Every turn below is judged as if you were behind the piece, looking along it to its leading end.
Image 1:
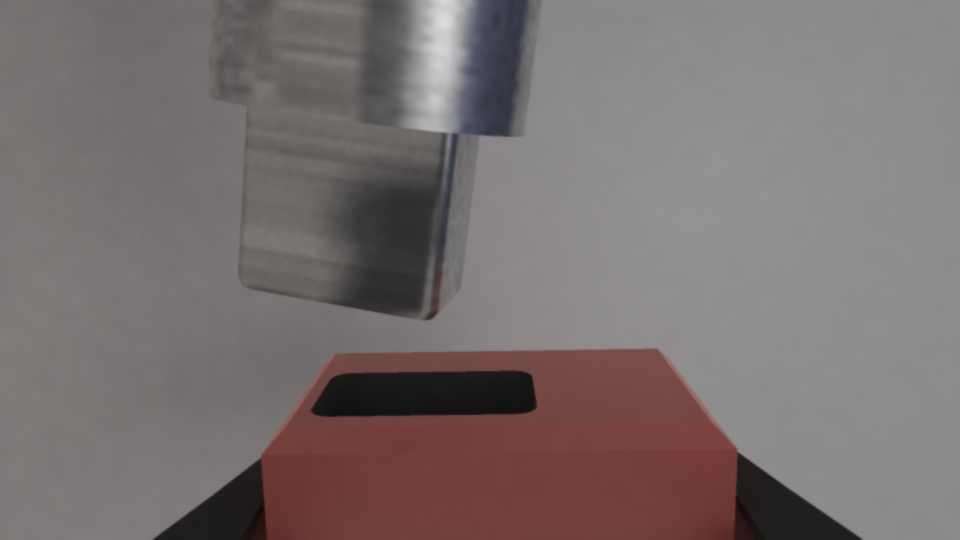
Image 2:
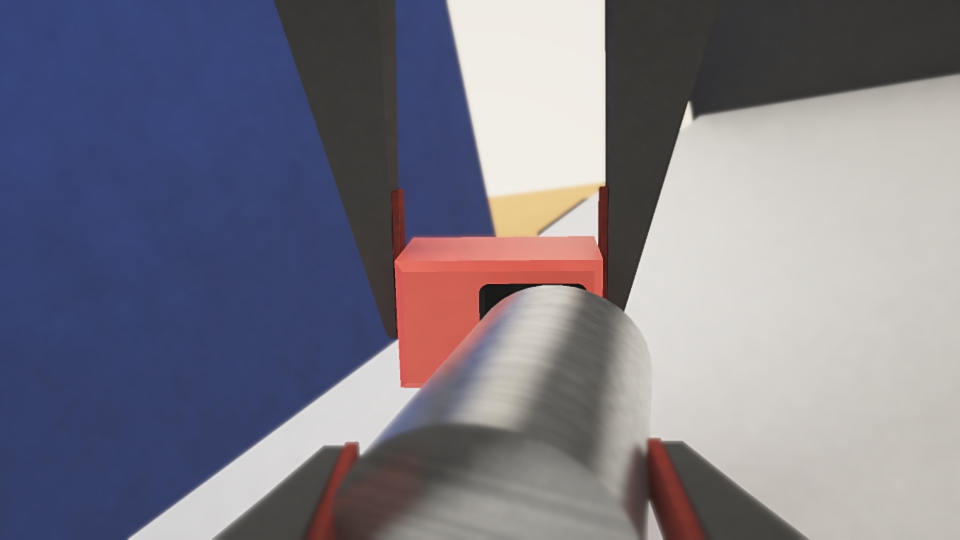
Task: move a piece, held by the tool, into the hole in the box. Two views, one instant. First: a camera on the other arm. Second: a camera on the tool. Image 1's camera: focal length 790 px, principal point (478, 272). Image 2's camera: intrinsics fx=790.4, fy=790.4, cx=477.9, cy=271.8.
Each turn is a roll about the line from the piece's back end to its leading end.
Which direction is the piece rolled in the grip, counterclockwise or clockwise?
clockwise
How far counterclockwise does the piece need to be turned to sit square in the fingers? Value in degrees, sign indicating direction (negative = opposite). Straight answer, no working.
11
